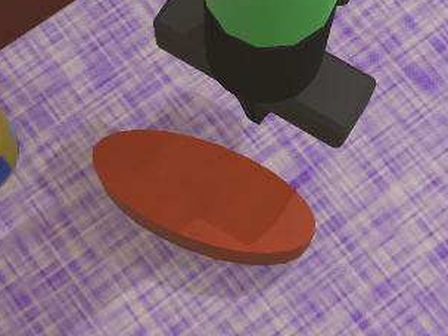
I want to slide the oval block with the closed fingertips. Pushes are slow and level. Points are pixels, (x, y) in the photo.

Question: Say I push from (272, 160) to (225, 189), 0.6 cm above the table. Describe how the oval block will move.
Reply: It slides along with almost no turn.
